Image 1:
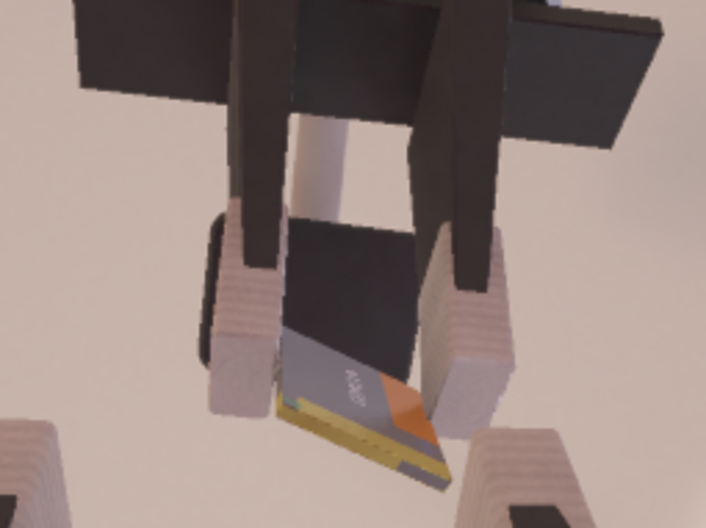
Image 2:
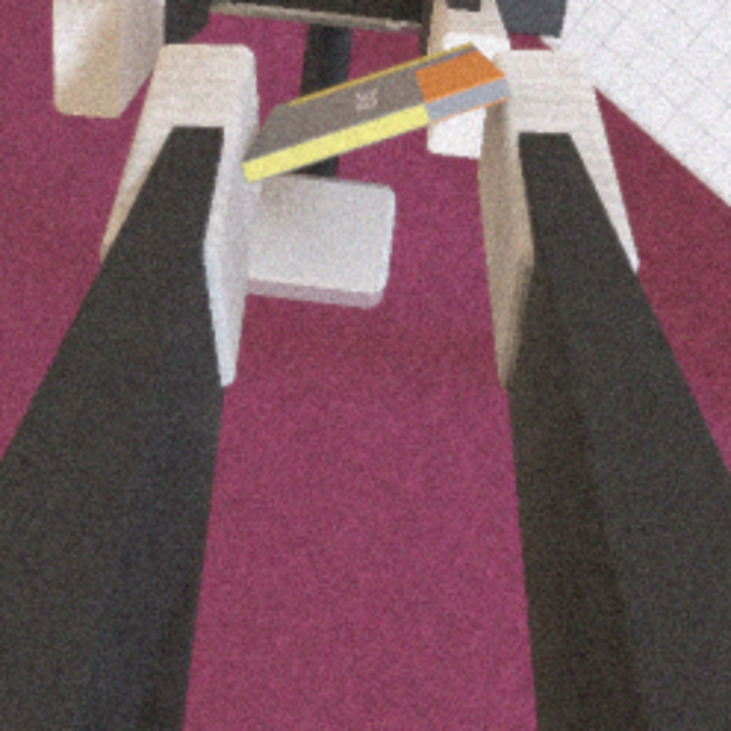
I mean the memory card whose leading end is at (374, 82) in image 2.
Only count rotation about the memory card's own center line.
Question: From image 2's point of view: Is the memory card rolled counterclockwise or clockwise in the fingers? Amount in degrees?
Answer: counterclockwise, 20 degrees
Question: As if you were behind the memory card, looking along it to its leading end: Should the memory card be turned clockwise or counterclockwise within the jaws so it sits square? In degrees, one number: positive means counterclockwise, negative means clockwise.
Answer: -20
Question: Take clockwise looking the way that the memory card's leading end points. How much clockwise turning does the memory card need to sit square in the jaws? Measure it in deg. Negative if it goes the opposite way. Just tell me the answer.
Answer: 20
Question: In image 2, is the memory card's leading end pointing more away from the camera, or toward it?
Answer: away
